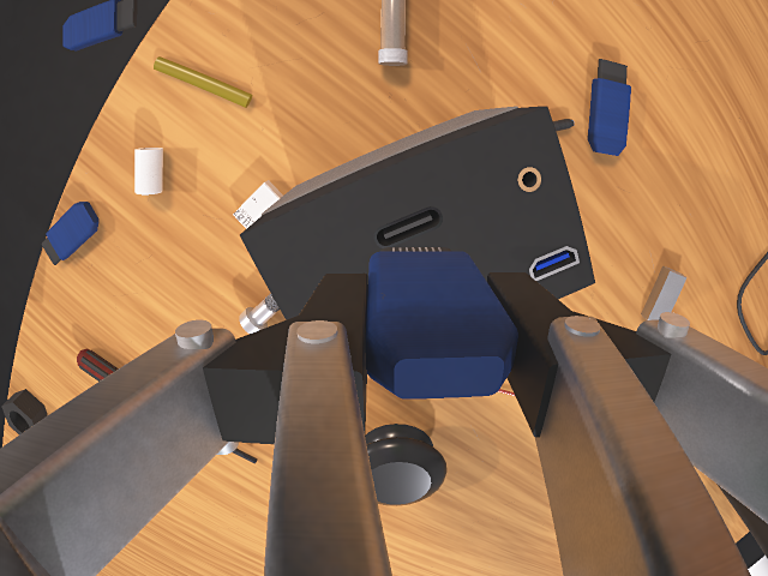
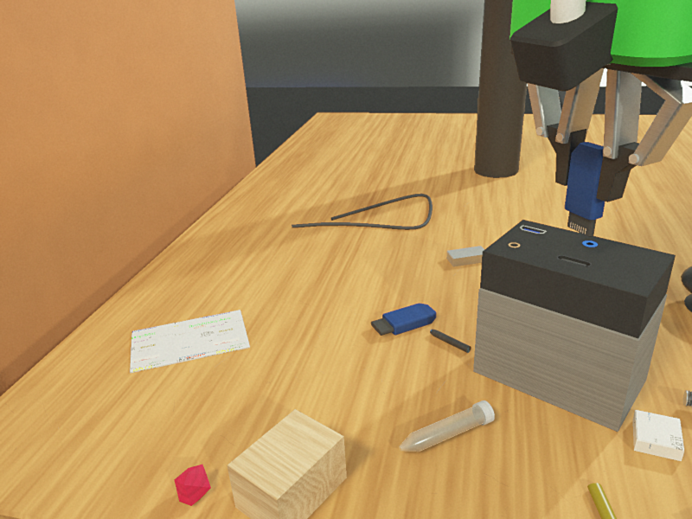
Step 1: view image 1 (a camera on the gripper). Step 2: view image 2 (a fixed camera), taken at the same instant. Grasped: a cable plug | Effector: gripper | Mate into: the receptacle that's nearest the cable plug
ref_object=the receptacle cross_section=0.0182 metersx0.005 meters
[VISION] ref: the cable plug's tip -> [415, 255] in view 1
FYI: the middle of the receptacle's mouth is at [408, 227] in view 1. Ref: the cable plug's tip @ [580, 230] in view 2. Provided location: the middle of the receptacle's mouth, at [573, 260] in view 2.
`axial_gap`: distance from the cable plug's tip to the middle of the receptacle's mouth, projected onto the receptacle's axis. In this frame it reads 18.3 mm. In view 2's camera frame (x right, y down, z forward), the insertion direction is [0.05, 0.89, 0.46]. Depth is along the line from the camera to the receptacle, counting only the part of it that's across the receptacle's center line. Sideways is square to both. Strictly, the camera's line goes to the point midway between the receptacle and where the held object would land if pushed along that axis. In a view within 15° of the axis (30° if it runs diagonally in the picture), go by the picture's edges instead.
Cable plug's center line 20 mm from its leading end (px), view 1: [425, 288]
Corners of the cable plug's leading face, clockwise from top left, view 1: [378, 247], [452, 247], [451, 264], [378, 264]
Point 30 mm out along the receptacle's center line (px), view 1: [418, 263]
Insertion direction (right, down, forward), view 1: [-0.02, -0.38, 0.92]
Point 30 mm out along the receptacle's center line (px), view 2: [581, 212]
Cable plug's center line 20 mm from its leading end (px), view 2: [585, 197]
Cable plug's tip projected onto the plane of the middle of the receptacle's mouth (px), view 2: [575, 259]
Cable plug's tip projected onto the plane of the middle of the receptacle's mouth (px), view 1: [409, 235]
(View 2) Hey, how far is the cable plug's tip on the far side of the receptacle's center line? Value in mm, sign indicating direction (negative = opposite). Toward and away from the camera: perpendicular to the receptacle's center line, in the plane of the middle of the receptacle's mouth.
1.9
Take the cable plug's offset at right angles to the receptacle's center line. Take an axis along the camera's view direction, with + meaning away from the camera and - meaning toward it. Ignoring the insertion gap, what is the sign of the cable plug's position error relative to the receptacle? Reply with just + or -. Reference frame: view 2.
+
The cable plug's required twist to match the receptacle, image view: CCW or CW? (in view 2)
CCW
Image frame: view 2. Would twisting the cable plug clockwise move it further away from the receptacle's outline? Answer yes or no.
Yes
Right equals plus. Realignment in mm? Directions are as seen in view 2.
-1.0 mm
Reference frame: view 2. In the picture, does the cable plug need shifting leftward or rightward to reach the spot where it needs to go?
It needs shifting leftward.
